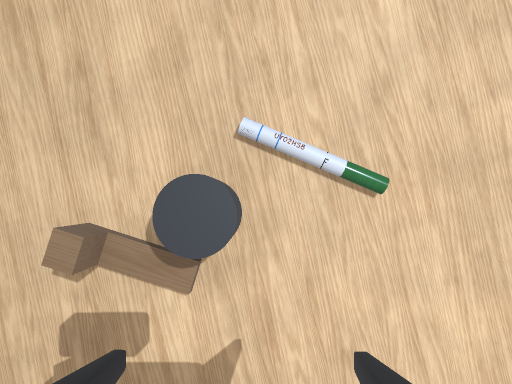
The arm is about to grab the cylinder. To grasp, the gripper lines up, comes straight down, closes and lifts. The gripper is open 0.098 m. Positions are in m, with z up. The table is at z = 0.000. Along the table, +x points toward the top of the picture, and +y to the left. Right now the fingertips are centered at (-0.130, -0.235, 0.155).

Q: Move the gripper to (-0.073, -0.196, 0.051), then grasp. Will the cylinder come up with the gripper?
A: Yes

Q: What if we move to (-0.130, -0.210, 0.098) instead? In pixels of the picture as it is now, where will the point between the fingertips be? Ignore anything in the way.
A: (204, 311)

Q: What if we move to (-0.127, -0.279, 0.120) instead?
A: (324, 321)

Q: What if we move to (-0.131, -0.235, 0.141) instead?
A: (241, 346)
